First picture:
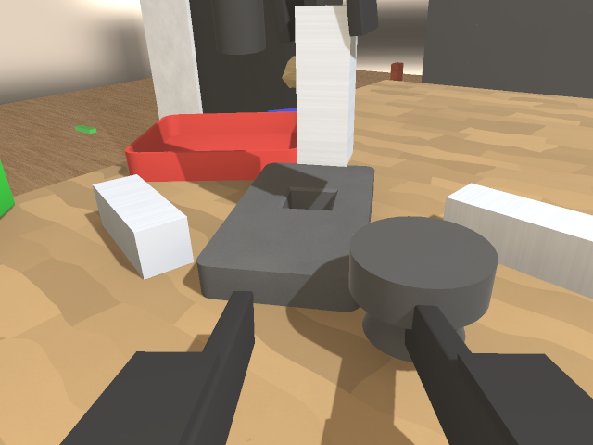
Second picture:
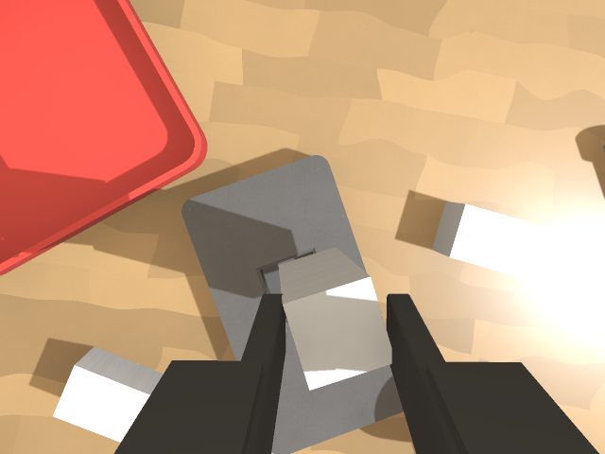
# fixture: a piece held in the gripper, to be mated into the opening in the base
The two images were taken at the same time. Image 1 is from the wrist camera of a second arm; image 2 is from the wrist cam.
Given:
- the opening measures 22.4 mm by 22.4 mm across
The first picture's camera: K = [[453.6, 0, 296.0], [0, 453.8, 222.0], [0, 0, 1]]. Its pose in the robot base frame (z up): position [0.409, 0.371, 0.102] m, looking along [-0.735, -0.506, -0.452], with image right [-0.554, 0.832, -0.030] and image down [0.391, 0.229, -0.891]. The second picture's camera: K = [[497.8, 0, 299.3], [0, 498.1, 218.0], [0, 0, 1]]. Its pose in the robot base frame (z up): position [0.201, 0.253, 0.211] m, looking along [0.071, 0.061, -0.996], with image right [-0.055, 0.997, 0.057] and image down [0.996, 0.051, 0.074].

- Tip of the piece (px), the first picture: [326, 157]
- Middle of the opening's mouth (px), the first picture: [309, 198]
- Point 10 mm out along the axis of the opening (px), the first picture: [308, 178]
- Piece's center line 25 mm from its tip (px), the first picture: [326, 102]
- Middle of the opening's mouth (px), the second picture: [295, 287]
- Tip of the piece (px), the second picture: [315, 284]
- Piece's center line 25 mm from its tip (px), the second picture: [323, 299]
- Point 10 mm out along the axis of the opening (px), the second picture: [296, 292]
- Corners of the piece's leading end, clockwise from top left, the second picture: [278, 264], [335, 246], [352, 303], [295, 321]
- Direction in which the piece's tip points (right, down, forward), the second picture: [-0.06, -0.05, 1.00]
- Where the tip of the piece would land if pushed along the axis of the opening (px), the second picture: [311, 274]
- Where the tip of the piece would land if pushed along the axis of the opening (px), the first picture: [326, 196]
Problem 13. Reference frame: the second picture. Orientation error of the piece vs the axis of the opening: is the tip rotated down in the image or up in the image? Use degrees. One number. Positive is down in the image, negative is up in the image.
1
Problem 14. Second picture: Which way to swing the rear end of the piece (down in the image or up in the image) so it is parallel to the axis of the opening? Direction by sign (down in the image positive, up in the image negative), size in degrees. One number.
1
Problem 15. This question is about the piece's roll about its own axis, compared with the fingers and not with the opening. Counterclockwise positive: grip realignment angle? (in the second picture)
-17°
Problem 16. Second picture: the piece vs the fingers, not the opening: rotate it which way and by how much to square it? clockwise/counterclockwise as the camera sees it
clockwise, 17°
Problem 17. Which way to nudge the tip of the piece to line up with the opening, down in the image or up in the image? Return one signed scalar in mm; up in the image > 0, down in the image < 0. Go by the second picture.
-5
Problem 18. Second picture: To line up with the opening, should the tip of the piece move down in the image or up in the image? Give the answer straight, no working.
Down
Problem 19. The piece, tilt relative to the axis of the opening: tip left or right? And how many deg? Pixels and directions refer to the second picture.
0 degrees
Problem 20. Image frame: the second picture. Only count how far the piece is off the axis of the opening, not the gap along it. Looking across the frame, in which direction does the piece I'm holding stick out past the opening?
To the right.
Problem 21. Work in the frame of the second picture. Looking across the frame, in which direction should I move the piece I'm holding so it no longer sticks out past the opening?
To the left.
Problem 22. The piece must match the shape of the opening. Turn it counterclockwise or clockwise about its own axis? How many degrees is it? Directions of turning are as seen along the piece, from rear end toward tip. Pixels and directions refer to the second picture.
2 degrees counterclockwise
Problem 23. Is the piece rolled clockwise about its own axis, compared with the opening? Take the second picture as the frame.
Yes
